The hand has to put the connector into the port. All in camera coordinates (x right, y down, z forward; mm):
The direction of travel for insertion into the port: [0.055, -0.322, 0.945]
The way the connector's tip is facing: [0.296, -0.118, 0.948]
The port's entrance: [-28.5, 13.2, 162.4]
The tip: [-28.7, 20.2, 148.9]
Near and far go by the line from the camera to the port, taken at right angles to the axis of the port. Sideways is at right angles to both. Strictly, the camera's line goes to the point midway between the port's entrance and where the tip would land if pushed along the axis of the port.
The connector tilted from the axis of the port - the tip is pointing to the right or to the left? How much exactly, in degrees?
Right, 17.9°

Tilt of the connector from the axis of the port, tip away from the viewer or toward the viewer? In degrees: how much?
Away, 3.1°

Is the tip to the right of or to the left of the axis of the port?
Right

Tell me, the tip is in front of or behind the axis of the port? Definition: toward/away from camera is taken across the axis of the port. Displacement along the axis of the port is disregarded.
Behind
